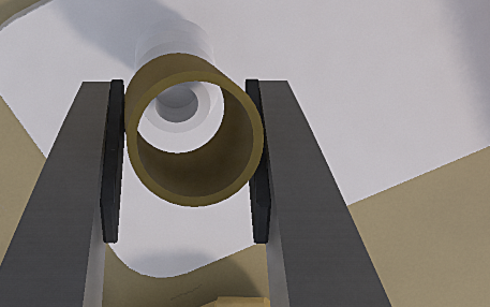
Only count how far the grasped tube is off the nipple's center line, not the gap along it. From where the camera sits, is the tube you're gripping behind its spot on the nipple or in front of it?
In front

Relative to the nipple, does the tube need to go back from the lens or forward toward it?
Back from the lens, 2.5 mm.

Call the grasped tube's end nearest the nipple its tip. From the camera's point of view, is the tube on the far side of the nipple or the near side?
The near side

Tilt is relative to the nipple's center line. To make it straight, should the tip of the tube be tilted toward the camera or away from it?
The tip should be tilted 23° toward the camera.

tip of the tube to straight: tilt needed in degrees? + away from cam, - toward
-23°

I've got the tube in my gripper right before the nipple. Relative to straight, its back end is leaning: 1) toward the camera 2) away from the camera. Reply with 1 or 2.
1

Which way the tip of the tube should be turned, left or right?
It should be turned to the right.
